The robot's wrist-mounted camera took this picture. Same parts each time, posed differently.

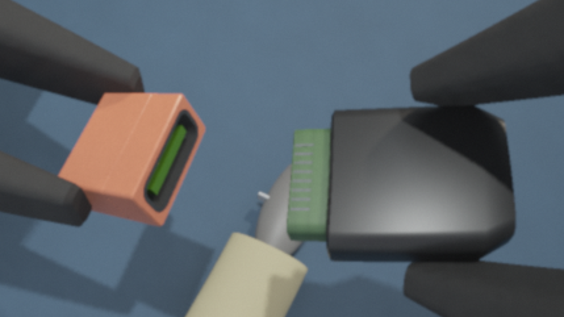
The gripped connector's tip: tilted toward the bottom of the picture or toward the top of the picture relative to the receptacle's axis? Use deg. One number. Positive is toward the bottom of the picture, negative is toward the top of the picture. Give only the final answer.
6
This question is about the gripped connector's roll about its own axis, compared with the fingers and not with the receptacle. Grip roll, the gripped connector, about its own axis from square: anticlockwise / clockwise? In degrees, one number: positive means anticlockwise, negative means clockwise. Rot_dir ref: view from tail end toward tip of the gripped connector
-24
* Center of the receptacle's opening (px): (172, 160)
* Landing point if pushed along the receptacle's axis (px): (172, 169)

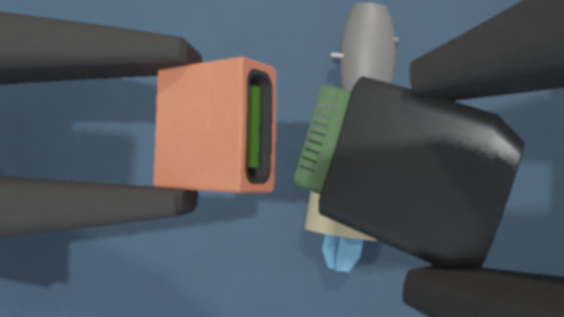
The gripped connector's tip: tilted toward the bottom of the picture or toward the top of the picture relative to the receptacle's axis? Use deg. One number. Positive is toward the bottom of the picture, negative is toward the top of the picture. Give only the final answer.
-18
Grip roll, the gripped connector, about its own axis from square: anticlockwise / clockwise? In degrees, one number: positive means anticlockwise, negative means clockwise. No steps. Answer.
0
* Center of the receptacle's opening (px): (259, 126)
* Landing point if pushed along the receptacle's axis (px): (272, 136)

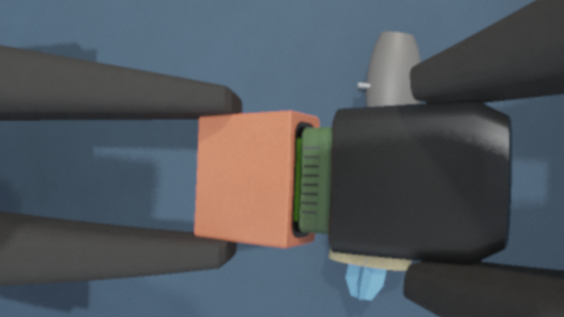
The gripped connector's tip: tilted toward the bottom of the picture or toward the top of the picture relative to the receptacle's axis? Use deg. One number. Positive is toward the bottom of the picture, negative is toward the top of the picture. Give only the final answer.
0
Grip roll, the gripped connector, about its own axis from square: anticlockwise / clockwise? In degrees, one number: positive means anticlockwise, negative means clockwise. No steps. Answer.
0
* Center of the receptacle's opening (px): (304, 179)
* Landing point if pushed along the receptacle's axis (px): (304, 179)

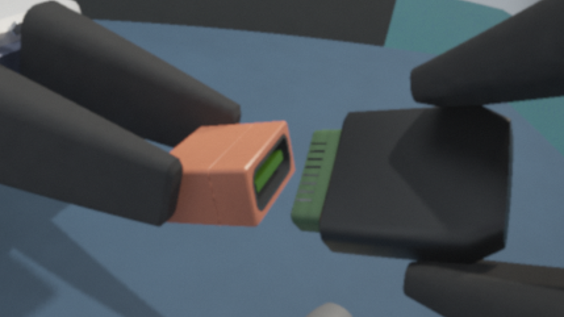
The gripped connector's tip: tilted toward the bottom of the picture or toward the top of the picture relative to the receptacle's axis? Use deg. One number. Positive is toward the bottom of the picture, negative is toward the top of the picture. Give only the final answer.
-2
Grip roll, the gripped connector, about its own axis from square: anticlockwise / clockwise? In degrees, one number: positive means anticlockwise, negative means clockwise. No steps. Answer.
-28
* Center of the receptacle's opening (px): (273, 170)
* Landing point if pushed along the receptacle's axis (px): (266, 180)

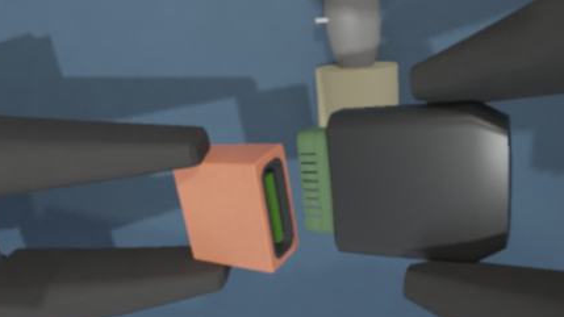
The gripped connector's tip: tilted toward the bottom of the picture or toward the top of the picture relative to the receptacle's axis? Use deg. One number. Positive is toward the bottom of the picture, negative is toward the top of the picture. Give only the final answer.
0
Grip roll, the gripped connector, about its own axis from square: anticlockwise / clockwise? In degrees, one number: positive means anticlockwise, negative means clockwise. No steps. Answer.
16
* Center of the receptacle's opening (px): (278, 208)
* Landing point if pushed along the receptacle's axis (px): (264, 178)

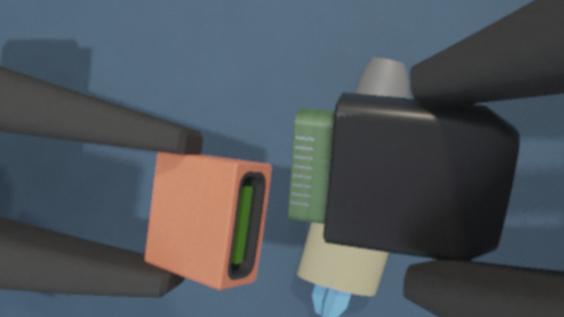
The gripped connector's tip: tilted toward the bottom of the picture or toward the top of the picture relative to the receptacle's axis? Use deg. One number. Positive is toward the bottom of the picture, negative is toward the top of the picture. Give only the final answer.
2
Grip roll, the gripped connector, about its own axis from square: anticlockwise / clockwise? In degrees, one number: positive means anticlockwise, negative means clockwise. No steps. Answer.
20
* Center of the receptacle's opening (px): (247, 226)
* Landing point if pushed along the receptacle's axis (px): (242, 157)

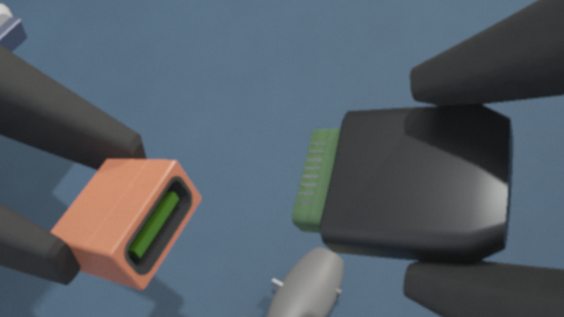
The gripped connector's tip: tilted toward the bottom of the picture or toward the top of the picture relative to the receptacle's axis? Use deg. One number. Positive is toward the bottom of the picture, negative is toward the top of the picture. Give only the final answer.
0
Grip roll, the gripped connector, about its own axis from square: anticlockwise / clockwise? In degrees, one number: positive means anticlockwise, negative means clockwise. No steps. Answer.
-24
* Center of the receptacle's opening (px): (160, 224)
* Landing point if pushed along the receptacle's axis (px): (206, 176)
